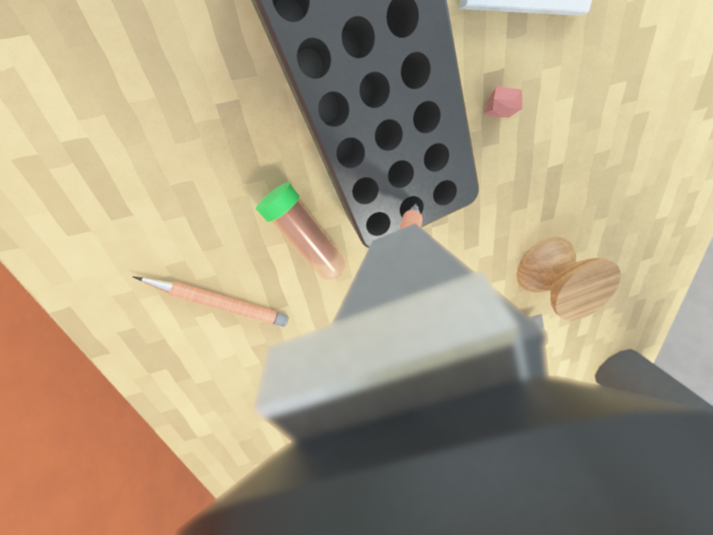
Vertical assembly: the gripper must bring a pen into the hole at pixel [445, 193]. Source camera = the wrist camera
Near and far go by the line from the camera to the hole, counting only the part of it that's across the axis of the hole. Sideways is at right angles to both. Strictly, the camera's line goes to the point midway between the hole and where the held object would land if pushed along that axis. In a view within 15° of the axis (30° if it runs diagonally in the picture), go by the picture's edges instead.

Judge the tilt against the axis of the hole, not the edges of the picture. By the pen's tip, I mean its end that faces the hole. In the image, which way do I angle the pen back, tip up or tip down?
Tip down
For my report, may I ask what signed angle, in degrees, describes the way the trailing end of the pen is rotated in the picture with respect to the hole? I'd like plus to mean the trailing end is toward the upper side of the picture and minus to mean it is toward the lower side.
-15°
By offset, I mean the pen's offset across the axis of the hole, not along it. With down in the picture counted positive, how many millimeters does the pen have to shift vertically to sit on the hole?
-12.7 mm
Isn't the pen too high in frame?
No
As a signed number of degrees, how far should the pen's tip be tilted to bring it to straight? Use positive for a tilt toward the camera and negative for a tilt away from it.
+21°
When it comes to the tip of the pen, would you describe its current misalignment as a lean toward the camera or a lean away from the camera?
Away
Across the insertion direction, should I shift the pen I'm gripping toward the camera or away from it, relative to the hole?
I should shift it away from the camera.
